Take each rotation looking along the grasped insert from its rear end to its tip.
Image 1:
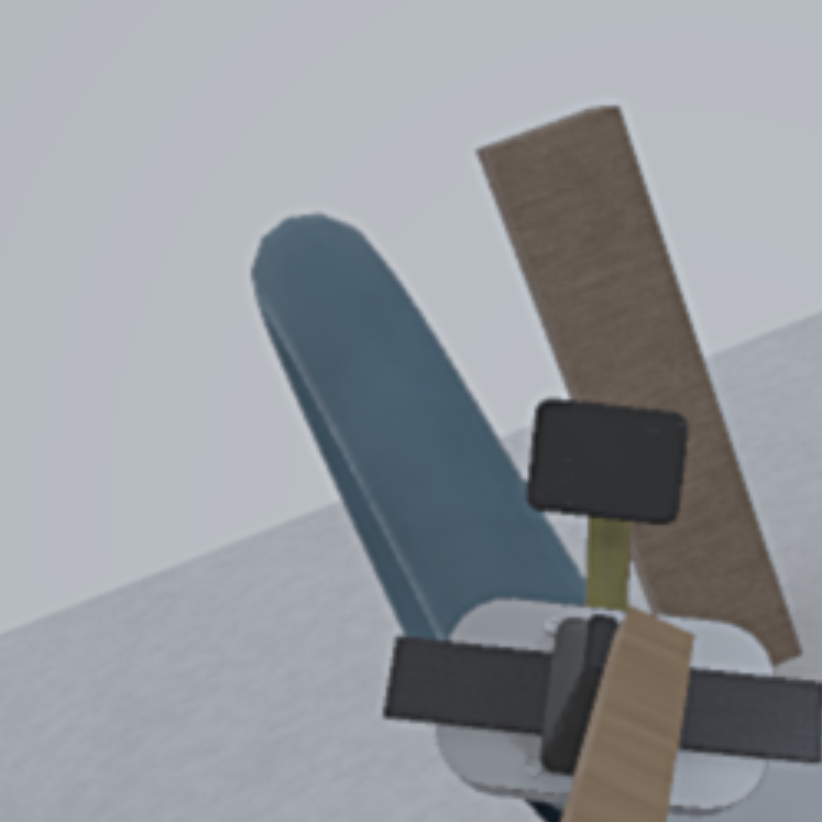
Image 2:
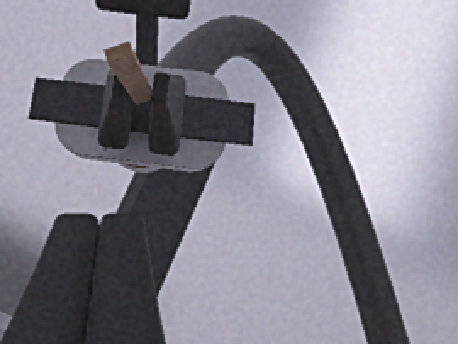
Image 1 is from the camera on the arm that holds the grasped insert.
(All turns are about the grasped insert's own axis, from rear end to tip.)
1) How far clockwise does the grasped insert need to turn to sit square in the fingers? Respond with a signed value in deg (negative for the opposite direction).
-25

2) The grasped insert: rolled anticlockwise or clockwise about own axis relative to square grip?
clockwise

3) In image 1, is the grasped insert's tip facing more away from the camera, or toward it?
away
